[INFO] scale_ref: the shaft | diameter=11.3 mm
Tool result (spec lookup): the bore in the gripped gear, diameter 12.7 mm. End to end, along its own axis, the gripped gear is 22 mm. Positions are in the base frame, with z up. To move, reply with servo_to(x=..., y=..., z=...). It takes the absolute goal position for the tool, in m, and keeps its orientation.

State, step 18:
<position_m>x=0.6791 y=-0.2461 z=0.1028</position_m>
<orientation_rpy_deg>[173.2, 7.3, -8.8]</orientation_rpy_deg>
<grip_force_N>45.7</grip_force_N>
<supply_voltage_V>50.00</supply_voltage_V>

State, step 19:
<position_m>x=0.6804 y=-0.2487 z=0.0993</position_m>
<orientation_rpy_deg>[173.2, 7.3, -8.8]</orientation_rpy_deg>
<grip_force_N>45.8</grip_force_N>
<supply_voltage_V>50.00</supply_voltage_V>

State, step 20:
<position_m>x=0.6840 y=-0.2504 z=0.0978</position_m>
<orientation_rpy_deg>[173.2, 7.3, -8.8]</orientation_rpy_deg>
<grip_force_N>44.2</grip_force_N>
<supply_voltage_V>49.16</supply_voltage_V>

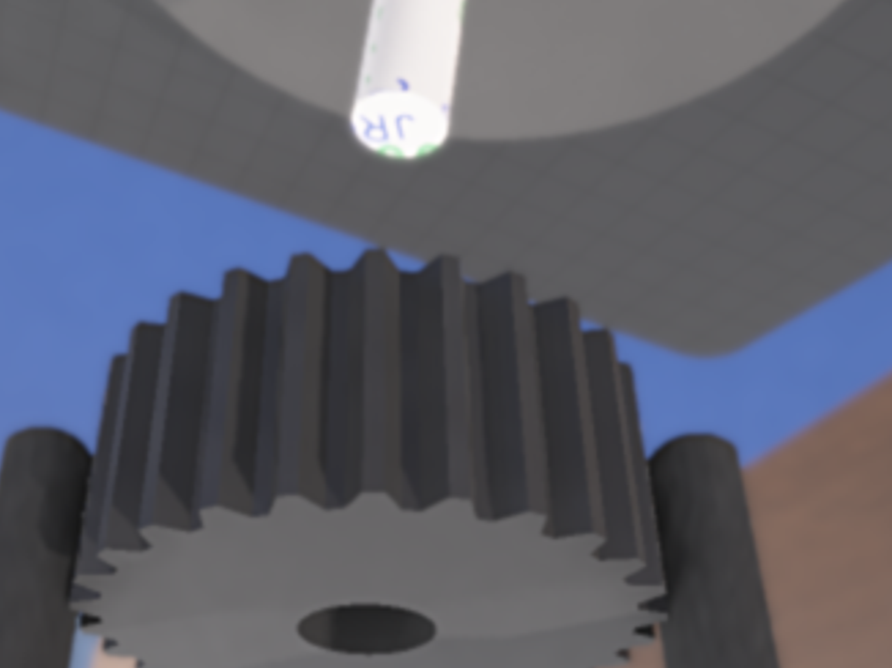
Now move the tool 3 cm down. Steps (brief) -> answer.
Now at x=0.6840 y=-0.2504 z=0.0978
Move by x=0.0000 y=0.0000 z=-0.0300
x: 0.6840 + 0.0000 = 0.6840
y: -0.2504 + 0.0000 = -0.2504
z: 0.0978 - 0.0300 = 0.0678
=> servo_to(x=0.6840, y=-0.2504, z=0.0678)
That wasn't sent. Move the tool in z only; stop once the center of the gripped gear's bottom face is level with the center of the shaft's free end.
servo_to(x=0.6840, y=-0.2504, z=0.0561)
